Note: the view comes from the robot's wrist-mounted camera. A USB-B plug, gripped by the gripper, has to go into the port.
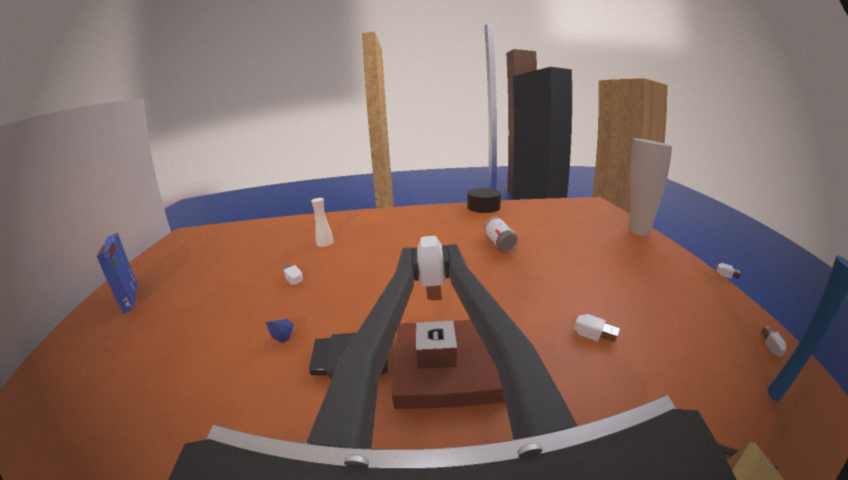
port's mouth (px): (435, 334)
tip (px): (434, 295)
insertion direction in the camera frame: [0.06, 0.91, 0.41]
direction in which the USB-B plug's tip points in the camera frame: [0.11, 0.85, 0.51]

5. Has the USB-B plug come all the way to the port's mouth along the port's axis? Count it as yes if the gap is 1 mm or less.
no
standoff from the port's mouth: 26.0 mm
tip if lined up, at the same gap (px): (434, 296)
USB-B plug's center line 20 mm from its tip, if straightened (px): (433, 261)
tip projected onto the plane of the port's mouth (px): (435, 333)

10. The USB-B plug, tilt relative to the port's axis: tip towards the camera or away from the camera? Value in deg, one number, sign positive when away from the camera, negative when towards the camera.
6.9

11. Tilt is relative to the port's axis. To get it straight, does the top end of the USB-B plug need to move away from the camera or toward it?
Away

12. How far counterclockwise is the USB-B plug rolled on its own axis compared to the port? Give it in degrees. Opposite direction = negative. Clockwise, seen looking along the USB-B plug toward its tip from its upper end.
0.0

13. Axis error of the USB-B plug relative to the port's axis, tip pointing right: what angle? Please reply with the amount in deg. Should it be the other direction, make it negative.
2.8
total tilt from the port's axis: 7.5 degrees
